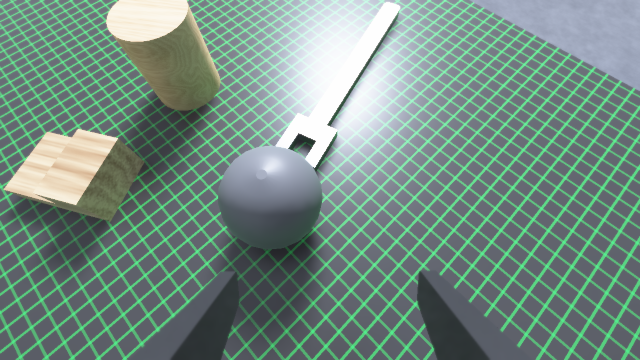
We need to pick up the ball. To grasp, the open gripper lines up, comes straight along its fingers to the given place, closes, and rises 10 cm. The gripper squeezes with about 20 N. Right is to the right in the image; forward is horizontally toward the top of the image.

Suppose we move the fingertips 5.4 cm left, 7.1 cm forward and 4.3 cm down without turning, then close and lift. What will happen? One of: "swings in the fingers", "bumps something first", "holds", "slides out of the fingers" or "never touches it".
bumps something first
